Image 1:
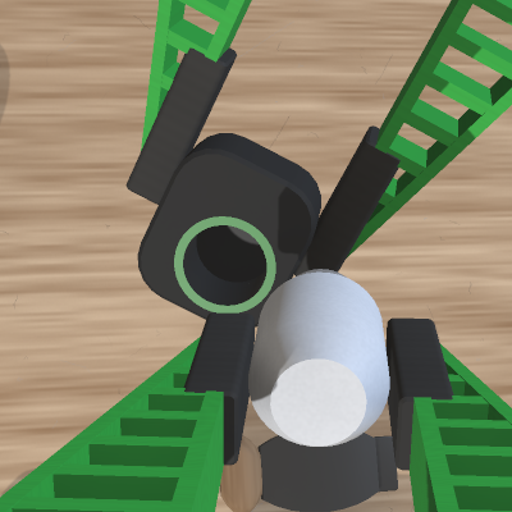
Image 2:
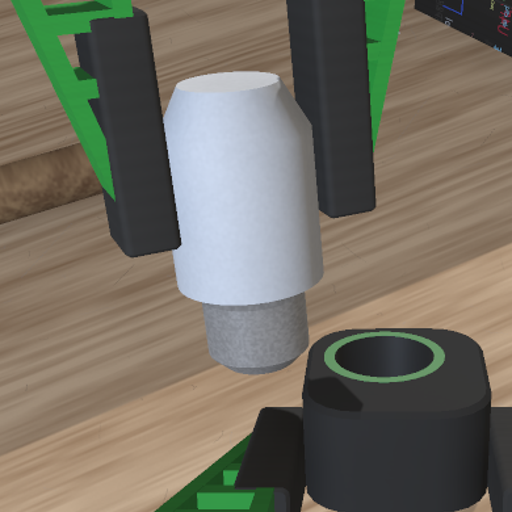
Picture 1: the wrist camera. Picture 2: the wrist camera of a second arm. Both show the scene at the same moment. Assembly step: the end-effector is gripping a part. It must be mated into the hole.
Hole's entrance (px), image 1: (224, 266)
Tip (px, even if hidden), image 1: (321, 304)
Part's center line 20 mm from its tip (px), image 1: (320, 344)
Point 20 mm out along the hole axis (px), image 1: (207, 301)
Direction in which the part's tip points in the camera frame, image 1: [0.01, -0.33, 0.94]
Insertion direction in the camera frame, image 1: [0.06, -0.33, 0.94]
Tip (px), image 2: (260, 358)
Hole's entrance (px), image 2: (384, 355)
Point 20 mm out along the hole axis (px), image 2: (383, 236)
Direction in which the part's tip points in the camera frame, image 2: [0.05, 0.89, 0.46]
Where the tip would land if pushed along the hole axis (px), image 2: (261, 361)
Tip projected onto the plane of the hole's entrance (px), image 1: (321, 303)

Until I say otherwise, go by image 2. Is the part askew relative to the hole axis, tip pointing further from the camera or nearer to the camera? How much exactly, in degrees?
Further, 1°

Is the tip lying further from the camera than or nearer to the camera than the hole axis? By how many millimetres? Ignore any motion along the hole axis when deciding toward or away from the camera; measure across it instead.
Nearer, 0.6 mm

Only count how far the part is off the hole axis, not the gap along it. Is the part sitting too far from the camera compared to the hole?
No

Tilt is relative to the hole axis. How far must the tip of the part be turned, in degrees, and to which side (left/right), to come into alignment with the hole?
3 degrees, left

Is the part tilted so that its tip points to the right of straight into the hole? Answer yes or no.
yes

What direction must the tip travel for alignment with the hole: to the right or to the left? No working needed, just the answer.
Right

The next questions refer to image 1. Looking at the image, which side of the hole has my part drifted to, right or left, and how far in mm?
Right, 19.7 mm

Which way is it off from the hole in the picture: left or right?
Right

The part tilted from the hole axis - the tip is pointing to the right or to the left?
Left
